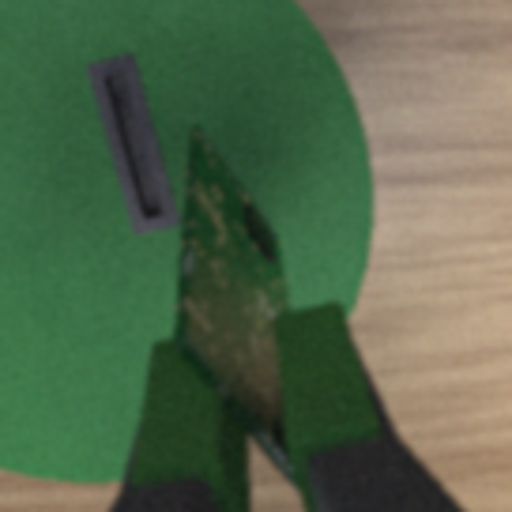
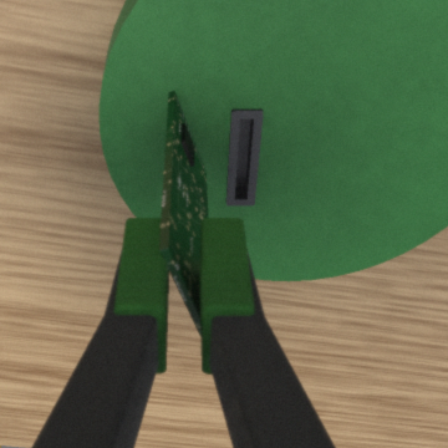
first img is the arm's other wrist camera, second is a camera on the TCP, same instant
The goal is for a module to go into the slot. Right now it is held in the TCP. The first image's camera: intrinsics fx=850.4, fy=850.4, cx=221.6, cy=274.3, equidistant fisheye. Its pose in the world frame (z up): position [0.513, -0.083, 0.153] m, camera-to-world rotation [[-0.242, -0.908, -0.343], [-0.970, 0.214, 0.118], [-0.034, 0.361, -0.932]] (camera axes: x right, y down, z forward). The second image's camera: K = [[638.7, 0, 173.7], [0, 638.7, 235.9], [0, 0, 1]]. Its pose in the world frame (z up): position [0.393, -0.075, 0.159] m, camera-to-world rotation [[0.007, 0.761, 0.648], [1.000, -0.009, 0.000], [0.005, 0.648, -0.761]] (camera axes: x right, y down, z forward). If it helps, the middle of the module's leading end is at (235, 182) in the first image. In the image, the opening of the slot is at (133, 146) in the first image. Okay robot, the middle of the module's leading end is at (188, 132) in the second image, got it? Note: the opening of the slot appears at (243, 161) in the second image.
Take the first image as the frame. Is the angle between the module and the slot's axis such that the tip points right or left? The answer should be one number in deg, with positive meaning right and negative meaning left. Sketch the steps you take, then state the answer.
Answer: Tip at (235, 182)
50 mm back along its center line: (246, 341)
If it were straight, that would be at (226, 303)
The difference has a component of 20.4 px right
At about 9.16 px/mm, that's 20.4 / 9.16 = 2.2 mm
Its back end leans asin(2.2 / 50) = 3° that way, so its tip points left
Final answer: -3
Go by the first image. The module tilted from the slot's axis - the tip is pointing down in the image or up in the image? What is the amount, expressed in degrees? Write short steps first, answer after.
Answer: Tip at (235, 182)
50 mm back along its center line: (246, 341)
If it were straight, that would be at (226, 303)
The difference has a component of 39.5 px down in the image
At about 8.34 px/mm, that's 39.5 / 8.34 = 4.7 mm
Its back end leans asin(4.7 / 50) = 5° that way, so its tip points up in the image
Final answer: up, 5°
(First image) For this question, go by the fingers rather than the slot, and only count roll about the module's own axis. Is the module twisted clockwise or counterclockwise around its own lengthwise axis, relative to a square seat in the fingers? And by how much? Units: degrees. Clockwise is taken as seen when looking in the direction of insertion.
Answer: counterclockwise, 20°
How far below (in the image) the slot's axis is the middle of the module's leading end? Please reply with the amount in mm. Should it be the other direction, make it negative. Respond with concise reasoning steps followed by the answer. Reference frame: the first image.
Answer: Tip at (235, 182), slot at (133, 146)
Gap along the axis ≈ 1.3 mm
Pushed straight in, it lands at (235, 180)
Its miss has a component of 34.1 px down in the image
Scale that way ≈ 5.9 px/mm
Offset = 34.1 / 5.9 = 5.8 mm
Final answer: 5.8
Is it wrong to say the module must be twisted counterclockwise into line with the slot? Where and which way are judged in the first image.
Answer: Yes
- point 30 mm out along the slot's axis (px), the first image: (103, 196)
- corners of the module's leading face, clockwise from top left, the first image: (190, 128), (198, 123), (278, 234), (270, 239)
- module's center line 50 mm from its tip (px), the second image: (188, 247)
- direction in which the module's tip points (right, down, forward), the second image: [0.02, -0.57, 0.82]
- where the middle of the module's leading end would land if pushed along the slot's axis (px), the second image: (187, 129)
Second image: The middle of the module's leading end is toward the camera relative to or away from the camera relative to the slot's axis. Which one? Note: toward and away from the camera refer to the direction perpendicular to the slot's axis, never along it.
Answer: toward
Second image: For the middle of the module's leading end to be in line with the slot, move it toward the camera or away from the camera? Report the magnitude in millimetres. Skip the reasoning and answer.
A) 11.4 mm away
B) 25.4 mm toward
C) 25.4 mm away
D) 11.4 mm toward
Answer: A
